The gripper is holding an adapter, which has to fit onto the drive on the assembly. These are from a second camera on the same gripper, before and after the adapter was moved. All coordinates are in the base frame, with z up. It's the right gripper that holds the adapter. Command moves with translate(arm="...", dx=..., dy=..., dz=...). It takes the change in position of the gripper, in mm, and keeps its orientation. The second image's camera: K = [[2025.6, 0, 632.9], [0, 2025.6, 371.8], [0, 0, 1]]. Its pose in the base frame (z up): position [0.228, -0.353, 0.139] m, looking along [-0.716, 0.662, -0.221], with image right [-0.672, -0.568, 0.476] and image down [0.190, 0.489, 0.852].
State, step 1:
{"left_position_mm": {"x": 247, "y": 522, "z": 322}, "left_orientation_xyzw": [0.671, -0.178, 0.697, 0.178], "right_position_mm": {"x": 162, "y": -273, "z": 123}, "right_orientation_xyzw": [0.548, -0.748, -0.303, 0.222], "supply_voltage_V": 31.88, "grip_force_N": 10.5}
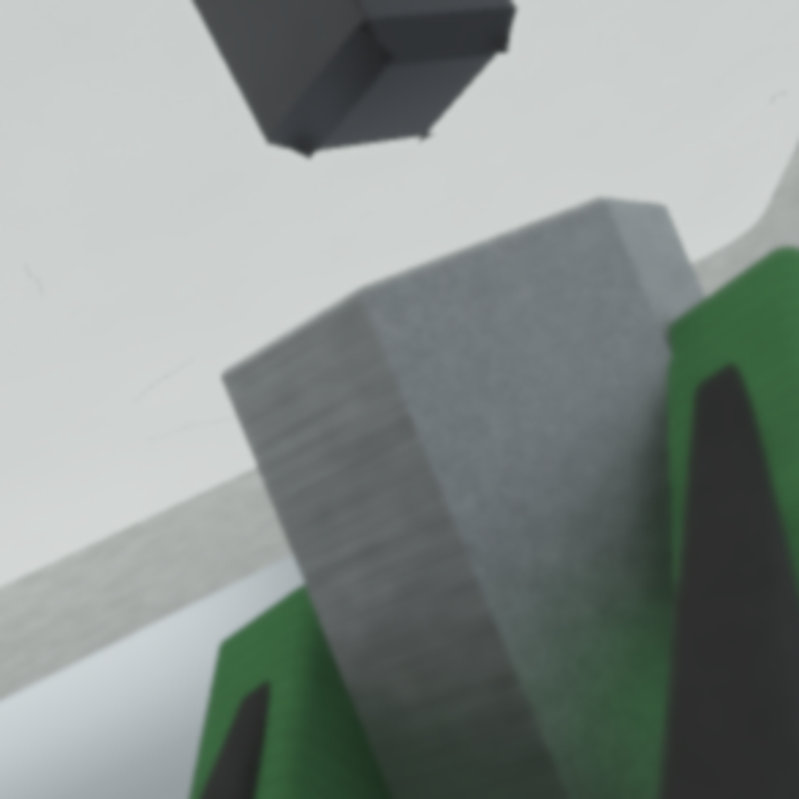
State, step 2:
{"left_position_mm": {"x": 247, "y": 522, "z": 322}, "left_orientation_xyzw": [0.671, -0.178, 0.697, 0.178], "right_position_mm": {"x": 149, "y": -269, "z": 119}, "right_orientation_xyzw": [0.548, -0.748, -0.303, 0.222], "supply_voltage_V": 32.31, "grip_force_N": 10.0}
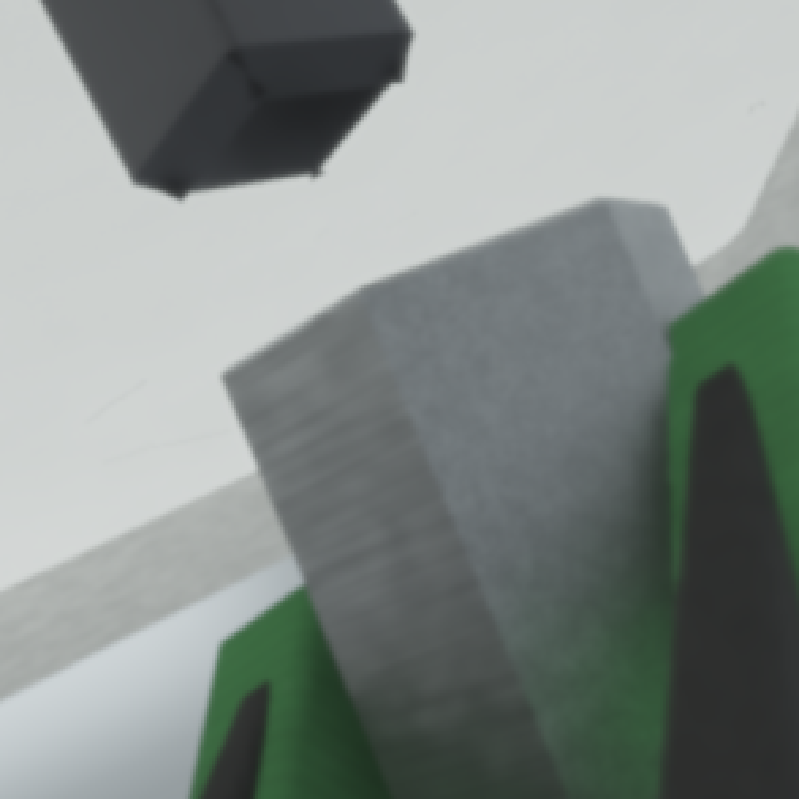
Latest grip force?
10.0 N
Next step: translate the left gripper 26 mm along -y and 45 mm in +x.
translate(arm="left", dx=45, dy=-26, dz=0)
